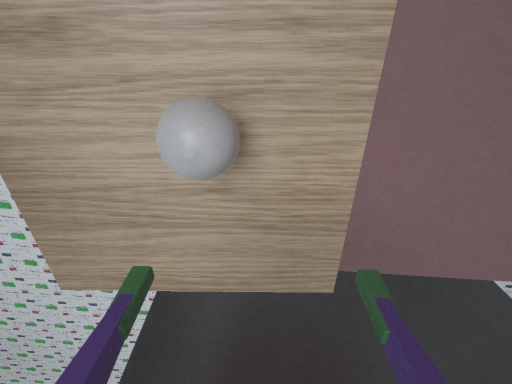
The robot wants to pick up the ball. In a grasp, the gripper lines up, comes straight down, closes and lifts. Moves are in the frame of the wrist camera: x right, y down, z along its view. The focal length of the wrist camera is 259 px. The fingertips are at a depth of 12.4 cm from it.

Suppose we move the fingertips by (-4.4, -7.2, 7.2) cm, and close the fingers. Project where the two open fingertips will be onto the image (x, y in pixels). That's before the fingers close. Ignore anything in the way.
(133, 147) and (261, 149)

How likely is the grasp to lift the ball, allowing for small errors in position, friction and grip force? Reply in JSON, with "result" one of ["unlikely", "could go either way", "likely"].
{"result": "could go either way"}

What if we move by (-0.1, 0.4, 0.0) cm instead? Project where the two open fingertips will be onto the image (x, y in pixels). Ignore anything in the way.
(150, 281) and (352, 284)

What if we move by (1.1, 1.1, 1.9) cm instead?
(187, 281) and (362, 284)

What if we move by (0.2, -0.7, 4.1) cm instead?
(182, 241) and (334, 243)

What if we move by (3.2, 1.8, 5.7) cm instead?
(232, 272) and (370, 274)
